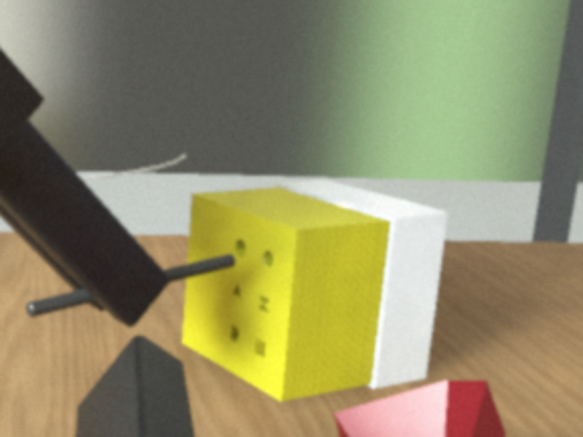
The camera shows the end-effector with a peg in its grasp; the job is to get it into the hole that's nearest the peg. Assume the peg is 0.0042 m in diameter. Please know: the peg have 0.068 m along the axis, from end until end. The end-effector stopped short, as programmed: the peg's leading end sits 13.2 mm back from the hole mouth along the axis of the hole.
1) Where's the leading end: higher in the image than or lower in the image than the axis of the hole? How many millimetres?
Higher, 0.9 mm

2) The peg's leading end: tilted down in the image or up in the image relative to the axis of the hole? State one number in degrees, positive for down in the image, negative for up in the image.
-6

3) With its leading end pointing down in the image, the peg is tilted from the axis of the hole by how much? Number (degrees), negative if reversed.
-6

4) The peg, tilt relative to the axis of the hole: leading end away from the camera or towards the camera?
Away

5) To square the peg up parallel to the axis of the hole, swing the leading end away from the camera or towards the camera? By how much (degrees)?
Towards, 3°

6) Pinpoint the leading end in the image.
(232, 260)

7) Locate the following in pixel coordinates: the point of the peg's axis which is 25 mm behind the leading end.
(163, 277)

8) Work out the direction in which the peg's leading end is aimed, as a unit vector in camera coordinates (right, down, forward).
[0.85, -0.20, 0.50]

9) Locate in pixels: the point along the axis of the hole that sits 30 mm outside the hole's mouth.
(183, 268)

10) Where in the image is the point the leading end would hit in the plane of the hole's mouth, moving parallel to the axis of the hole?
(268, 256)

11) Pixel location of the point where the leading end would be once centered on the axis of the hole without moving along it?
(231, 263)

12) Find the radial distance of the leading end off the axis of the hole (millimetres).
0.9 mm
